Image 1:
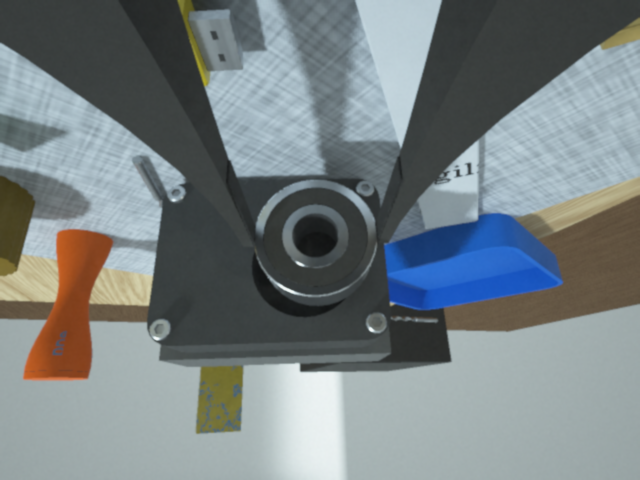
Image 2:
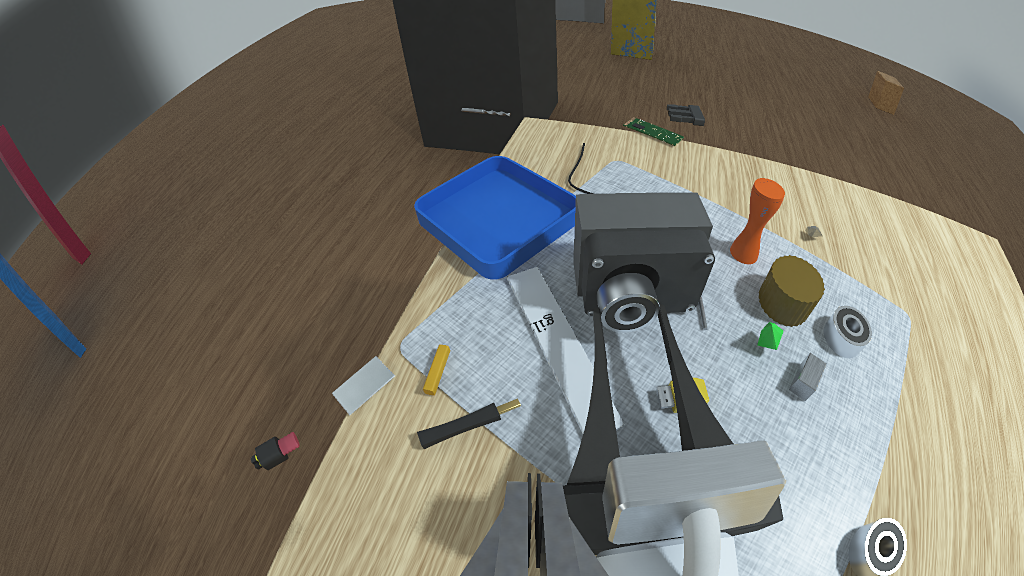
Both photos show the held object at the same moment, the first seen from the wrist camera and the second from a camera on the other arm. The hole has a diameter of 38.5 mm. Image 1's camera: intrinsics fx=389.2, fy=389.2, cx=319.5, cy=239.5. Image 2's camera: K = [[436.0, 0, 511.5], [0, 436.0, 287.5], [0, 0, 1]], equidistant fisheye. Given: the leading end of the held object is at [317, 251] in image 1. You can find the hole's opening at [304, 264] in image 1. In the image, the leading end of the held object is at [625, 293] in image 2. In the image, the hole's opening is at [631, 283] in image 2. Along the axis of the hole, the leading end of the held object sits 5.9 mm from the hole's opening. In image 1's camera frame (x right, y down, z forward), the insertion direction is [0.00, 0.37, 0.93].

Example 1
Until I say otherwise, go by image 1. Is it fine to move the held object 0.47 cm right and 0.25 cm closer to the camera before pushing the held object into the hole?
No. That move goes the wrong way. Swing the held object's rear end 3.4 degrees farther from the camera, pivoting on its leading end. Shift the held object 0.47 cm left and 0.25 cm closer to the camera. Then push it straight in.
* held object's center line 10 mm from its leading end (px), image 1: [316, 242]
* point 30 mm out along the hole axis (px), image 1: [301, 231]
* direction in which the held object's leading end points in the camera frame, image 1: [0.03, 0.32, 0.95]
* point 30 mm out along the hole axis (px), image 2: [638, 321]
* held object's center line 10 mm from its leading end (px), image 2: [628, 305]
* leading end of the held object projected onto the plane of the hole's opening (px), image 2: [623, 286]
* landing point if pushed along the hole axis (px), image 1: [317, 256]
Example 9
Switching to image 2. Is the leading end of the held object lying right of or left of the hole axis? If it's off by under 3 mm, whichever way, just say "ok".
left
